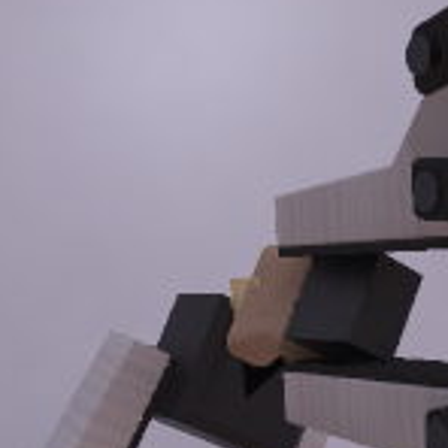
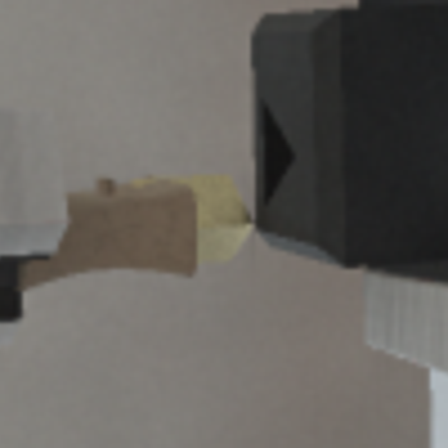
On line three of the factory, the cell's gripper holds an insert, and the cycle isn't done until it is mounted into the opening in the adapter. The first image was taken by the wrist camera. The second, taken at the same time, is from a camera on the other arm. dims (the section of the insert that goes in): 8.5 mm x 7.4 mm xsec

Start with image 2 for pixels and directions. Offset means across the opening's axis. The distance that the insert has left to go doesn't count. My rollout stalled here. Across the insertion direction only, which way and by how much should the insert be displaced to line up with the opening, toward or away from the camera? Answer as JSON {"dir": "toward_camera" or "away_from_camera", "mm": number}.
{"dir": "toward_camera", "mm": 7.6}
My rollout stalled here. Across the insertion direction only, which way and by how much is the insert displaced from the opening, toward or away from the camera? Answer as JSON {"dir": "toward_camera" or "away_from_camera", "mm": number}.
{"dir": "away_from_camera", "mm": 7.6}
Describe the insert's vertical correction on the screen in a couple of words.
Move it up
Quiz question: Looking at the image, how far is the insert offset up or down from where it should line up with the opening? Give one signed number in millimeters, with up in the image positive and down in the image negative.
-6.0 mm
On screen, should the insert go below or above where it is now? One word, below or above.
above
